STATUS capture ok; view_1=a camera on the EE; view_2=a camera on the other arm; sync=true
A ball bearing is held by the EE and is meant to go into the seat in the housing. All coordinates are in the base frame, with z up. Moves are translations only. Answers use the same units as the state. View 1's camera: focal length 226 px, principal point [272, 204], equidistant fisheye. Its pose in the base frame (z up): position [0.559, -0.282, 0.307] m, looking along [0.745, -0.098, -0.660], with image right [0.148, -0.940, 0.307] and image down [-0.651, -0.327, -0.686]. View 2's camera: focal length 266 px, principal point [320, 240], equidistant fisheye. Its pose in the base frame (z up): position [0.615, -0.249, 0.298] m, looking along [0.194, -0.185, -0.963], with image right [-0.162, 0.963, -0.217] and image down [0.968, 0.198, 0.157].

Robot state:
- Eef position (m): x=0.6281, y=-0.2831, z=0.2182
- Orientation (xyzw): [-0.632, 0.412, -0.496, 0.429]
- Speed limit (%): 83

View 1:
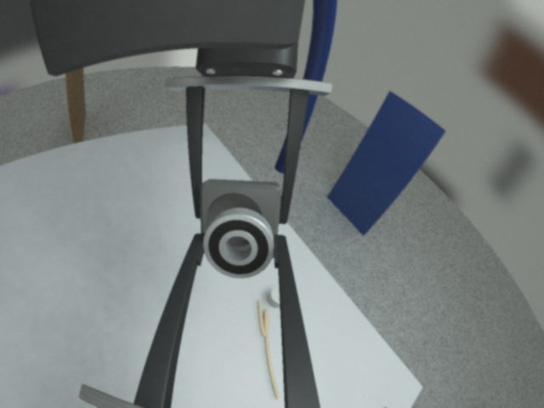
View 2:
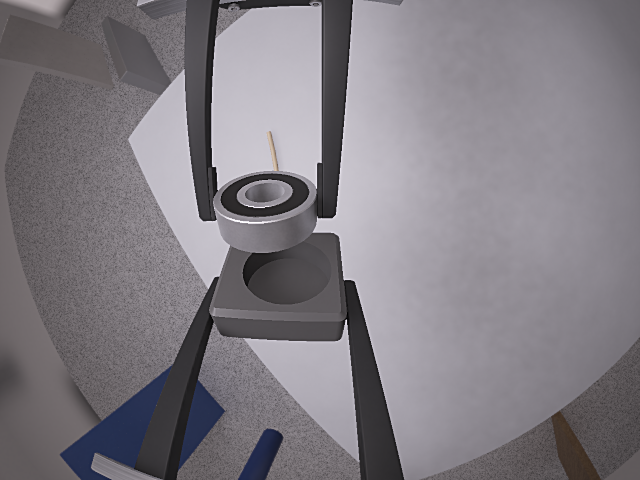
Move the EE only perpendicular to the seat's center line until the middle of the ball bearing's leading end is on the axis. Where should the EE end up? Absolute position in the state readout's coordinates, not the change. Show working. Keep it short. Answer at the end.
Now at x=0.6281, y=-0.2831, z=0.2182
Move by x=0.0007, y=0.0066, z=0.0012
x: 0.6281 + 0.0007 = 0.6288
y: -0.2831 + 0.0066 = -0.2765
z: 0.2182 + 0.0012 = 0.2194
=> x=0.6288, y=-0.2765, z=0.2194
